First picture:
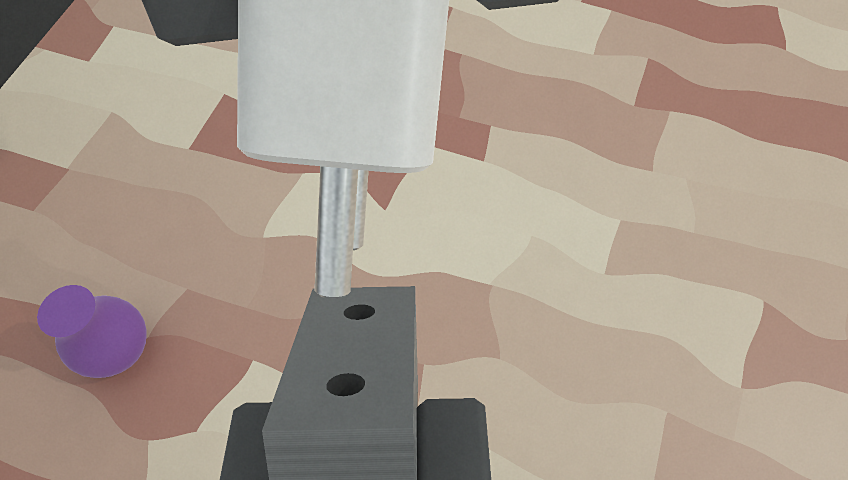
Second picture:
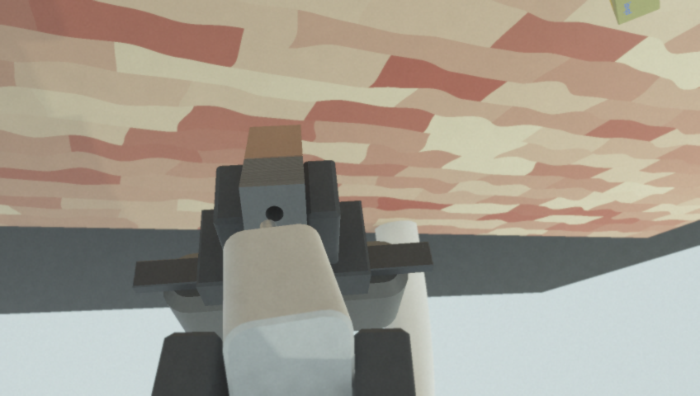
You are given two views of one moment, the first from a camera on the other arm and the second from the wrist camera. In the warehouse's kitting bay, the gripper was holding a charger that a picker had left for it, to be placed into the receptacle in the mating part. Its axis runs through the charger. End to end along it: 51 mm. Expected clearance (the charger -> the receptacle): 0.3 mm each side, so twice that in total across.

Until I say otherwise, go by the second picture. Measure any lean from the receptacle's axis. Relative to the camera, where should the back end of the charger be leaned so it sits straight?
Away from the camera

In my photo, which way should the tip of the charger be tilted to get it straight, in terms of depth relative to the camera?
Toward the camera

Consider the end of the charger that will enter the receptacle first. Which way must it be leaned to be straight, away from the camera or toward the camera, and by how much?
Toward the camera, 6°

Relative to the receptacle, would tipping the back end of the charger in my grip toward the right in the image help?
No

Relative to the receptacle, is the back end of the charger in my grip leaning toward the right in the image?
Yes

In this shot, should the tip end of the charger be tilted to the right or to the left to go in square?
It should be tilted to the right.

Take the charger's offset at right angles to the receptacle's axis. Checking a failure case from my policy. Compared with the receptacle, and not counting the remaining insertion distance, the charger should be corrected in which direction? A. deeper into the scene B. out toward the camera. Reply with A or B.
A

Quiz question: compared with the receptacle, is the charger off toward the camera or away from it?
Toward it

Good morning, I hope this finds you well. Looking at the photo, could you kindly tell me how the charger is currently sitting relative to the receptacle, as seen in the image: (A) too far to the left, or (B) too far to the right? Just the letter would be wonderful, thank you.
A
